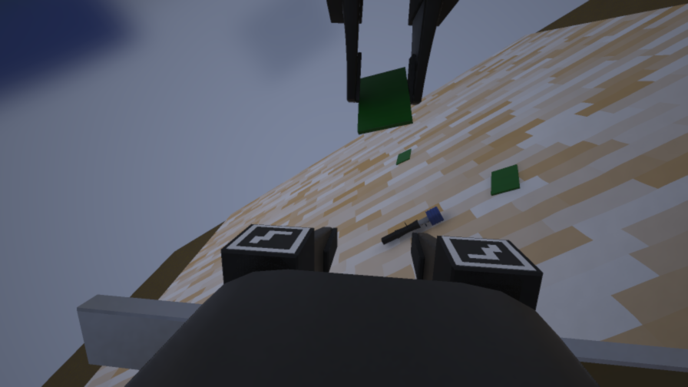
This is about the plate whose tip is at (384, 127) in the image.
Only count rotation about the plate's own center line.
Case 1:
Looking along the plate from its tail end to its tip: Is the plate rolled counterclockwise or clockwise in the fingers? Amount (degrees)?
18° clockwise

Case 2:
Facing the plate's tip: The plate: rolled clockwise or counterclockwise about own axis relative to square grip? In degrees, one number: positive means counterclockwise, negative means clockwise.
18
